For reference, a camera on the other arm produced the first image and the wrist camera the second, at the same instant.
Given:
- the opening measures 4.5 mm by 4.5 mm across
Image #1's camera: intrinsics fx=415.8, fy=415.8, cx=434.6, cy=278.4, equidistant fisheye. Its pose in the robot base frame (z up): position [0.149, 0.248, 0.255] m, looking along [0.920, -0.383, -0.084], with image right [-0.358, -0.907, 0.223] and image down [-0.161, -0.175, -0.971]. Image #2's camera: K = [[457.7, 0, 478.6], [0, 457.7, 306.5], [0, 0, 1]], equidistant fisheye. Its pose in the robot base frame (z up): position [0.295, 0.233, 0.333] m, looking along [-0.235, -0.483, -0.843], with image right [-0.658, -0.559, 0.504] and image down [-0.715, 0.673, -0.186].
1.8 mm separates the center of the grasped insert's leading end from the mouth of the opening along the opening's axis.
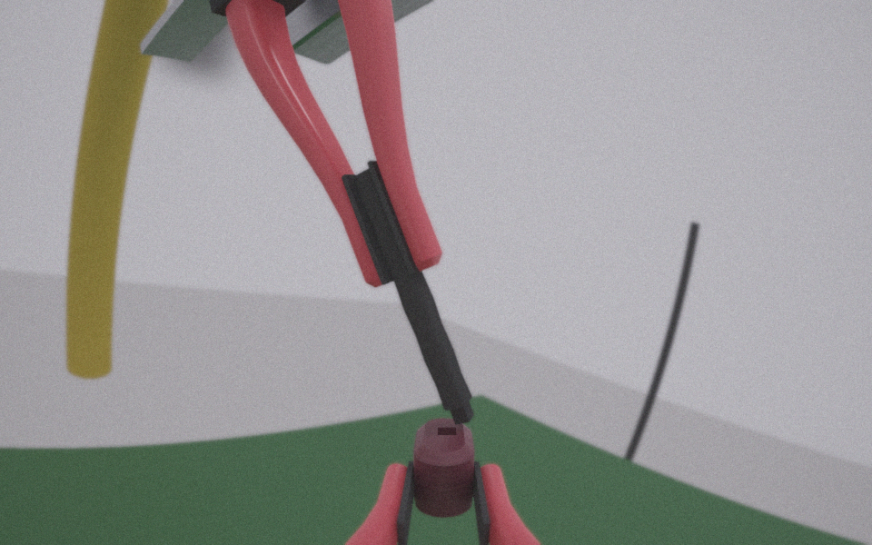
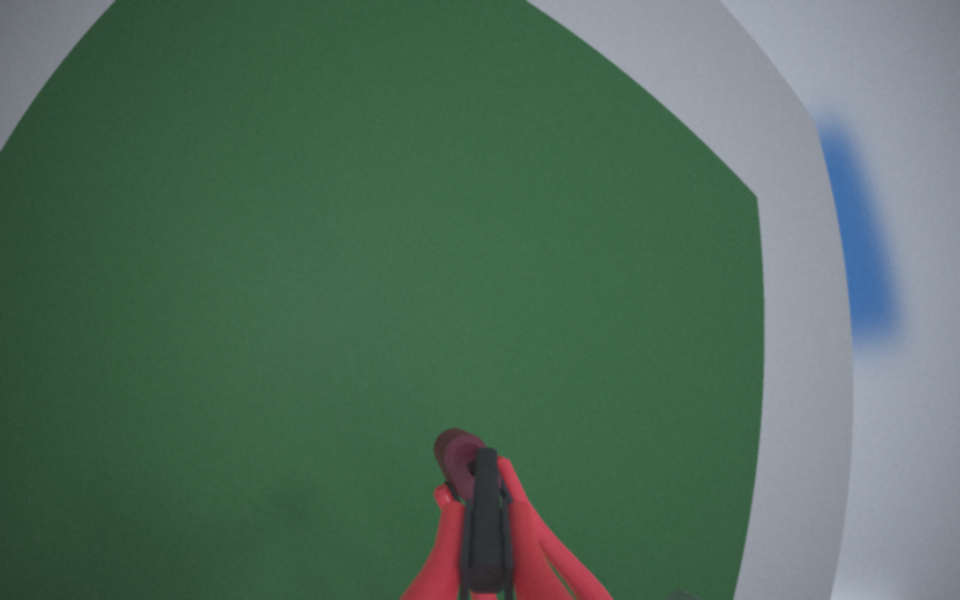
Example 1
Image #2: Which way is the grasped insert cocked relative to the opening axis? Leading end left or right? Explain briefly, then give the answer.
Leading end at (486, 453)
50 mm back along its center line: (486, 537)
If it were straight, that would be at (567, 495)
The difference has a component of 74.8 px left
At about 4.66 px/mm, that's 74.8 / 4.66 = 16.1 mm
Its rear end leans asin(16.1 / 50) = 19° that way, so its leading end points right
=> Right
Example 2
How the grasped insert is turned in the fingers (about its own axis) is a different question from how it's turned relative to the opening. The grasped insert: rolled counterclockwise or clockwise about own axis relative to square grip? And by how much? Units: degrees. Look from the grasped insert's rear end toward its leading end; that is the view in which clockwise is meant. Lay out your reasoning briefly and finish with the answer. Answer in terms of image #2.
Across its leading end, its midline runs from (479, 453) to (493, 453)
Square in the fingers, that would run from (479, 453) to (493, 453)
So it's rolled about 0°
=> 0°
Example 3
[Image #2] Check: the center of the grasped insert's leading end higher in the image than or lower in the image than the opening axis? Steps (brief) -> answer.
Leading end at (486, 453), opening at (475, 467)
Gap along the axis ≈ 1.8 mm
Pushed straight in, it lands at (484, 452)
Its miss has a component of 14.4 px up in the image
Scale that way ≈ 3.18 px/mm
Offset = 14.4 / 3.18 = 4.5 mm
=> Higher
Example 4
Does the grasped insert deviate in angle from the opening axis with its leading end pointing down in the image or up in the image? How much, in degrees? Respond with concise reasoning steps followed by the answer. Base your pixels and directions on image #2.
Leading end at (486, 453)
50 mm back along its center line: (486, 537)
If it were straight, that would be at (567, 495)
The difference has a component of 37.0 px down in the image
At about 4.63 px/mm, that's 37.0 / 4.63 = 8.0 mm
Its rear end leans asin(8.0 / 50) = 9° that way, so its leading end points up in the image
=> 9° up
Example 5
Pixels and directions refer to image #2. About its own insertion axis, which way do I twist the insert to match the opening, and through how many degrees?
Counterclockwise, through 23 degrees.
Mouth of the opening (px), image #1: (446, 431)
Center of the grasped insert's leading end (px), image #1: (465, 419)
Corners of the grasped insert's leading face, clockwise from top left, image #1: (460, 417), (474, 414), (469, 422), (455, 424)
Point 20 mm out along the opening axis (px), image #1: (447, 352)
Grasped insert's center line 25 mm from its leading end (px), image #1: (428, 328)
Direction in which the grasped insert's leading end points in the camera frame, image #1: [0.36, 0.93, 0.06]
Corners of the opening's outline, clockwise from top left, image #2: (465, 464), (478, 457), (484, 470), (471, 477)
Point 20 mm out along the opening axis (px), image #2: (498, 482)
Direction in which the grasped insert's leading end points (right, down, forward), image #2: [0.01, -0.03, 1.00]
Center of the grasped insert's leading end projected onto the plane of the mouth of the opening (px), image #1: (465, 426)
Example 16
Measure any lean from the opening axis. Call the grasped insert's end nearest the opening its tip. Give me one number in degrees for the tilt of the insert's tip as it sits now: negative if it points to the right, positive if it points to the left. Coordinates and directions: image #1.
-21°
